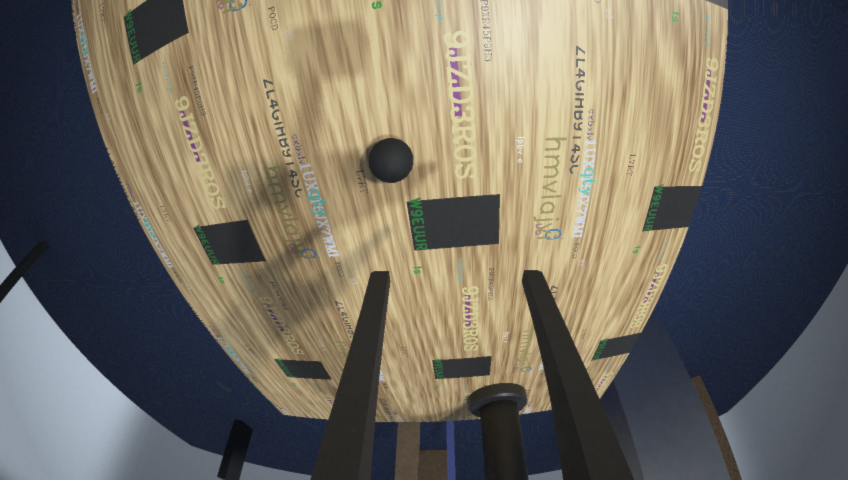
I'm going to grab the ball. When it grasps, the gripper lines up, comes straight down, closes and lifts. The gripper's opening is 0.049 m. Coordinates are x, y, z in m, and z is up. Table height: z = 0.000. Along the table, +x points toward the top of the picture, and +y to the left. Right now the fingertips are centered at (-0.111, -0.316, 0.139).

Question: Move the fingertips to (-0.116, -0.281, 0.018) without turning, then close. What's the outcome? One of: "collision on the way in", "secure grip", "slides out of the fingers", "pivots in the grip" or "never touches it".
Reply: secure grip
